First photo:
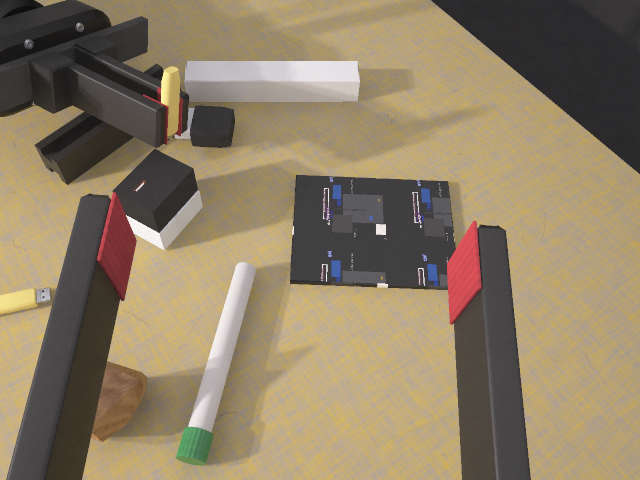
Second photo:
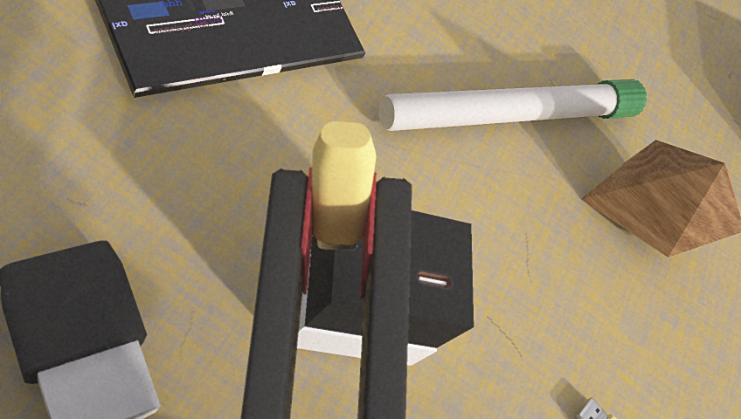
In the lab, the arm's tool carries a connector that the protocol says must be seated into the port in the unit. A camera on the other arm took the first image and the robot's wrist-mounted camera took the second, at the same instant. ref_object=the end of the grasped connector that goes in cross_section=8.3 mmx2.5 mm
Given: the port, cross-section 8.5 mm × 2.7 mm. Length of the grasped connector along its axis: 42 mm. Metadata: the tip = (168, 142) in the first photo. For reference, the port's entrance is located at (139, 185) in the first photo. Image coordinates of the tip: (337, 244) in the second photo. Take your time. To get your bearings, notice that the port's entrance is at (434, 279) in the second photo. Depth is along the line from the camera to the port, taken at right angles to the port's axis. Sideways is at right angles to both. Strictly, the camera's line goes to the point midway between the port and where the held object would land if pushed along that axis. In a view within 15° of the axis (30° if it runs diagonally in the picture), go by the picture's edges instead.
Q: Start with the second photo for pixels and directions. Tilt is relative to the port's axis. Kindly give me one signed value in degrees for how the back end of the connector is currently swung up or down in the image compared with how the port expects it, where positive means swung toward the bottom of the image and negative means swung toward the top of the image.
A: -13°
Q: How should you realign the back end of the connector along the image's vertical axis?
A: Tilt it down
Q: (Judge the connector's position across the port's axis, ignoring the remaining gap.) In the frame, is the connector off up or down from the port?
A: up
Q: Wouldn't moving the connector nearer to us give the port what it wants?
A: No
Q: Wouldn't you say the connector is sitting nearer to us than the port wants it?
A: Yes
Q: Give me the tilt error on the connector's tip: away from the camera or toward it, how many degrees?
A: Away from the camera, 12°
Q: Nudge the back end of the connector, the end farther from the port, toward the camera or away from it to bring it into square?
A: Away from it
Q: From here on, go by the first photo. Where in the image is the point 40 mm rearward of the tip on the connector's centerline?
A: (171, 73)
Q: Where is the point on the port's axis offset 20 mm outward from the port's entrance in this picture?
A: (131, 160)
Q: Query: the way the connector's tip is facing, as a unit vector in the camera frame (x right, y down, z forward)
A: [-0.19, 0.74, 0.64]
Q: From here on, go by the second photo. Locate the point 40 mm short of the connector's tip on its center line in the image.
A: (345, 141)
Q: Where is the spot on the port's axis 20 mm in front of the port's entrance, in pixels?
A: (478, 247)
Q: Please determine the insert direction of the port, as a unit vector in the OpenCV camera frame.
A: [-0.38, 0.41, 0.83]
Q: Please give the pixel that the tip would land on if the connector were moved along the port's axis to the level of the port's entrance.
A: (324, 258)
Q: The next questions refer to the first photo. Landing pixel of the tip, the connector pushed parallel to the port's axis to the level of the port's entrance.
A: (171, 153)
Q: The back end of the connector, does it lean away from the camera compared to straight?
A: Yes
